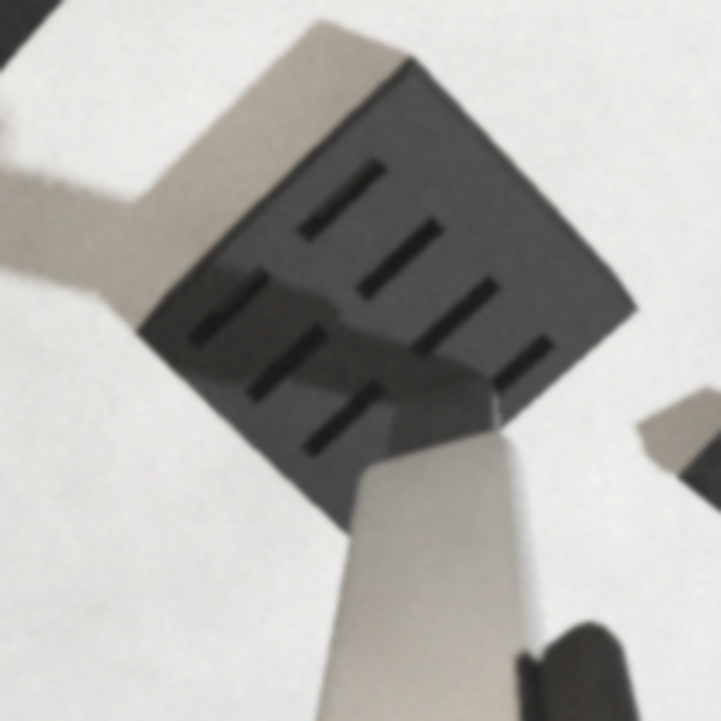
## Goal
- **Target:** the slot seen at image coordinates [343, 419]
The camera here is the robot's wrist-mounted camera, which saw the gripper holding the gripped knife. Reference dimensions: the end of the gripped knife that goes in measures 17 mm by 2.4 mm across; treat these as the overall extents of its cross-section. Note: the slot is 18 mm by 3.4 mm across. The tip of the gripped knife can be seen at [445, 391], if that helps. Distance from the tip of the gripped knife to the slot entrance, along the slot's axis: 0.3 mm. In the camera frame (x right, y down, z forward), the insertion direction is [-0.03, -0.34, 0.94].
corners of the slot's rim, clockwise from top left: [298, 446], [373, 377], [388, 391], [313, 460]
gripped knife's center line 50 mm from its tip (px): [441, 510]
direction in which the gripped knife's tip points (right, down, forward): [0.01, -0.33, 0.94]
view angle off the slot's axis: 20°
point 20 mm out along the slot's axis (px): [336, 463]
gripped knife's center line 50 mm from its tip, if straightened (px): [453, 514]
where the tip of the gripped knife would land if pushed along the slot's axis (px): [445, 390]

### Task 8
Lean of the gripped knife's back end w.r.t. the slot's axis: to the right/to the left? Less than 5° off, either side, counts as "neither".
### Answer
neither

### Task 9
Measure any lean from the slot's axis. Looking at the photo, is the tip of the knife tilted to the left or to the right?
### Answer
To the right.

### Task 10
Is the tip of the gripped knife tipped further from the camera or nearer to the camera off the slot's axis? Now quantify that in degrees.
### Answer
further, 1°

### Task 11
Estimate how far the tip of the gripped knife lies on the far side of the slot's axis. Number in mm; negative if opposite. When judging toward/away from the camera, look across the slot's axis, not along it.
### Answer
-6.1

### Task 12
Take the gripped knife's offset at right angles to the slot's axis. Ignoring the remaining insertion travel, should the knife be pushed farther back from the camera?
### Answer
Yes.

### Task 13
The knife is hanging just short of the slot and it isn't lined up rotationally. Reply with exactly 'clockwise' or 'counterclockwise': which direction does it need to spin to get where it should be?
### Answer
counterclockwise

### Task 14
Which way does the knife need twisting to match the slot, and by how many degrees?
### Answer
Counterclockwise, 26°
